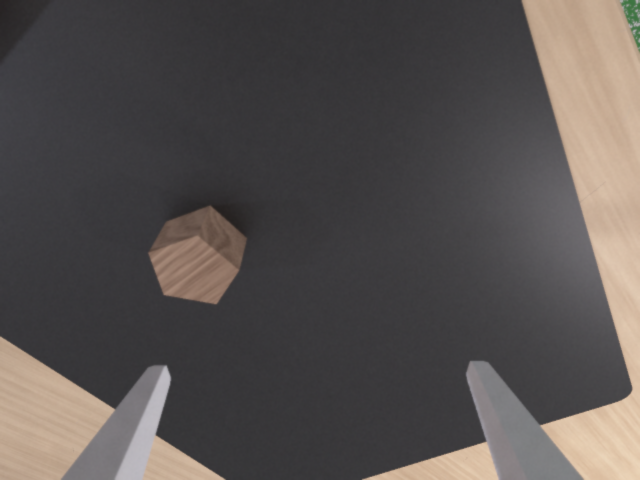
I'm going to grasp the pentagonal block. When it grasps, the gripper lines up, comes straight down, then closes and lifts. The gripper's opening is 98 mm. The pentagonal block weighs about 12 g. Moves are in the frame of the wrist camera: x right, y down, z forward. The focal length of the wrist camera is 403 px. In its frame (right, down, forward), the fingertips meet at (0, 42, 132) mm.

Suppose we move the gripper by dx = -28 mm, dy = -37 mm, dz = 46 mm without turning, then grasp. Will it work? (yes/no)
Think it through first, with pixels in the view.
Open fingertips: (143, 254) and (365, 251)
Their height above the table: 7 mm
Way in: clear.
The fingers overlap it by 16 mm from their tips.
Width at the pads: 33 mm
Once gripped, the pads press on it head-on.
Weight: about 12 g
Center of mass: (199, 255), 2 mm horizontally from the middle of where it's gripped
The pads can hold that.
Answer: yes
